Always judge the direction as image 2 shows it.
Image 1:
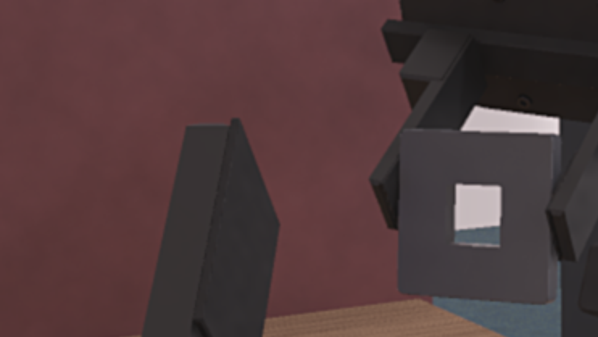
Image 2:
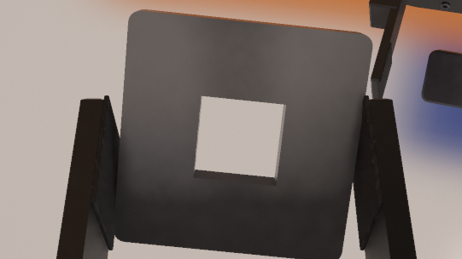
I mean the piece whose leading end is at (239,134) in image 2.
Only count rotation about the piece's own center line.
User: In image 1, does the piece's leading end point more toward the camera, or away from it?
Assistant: Toward
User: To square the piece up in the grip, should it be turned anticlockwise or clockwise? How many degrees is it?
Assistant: Anticlockwise, 6.0 deg
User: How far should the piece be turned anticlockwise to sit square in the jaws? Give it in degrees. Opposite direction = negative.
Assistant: 6.0
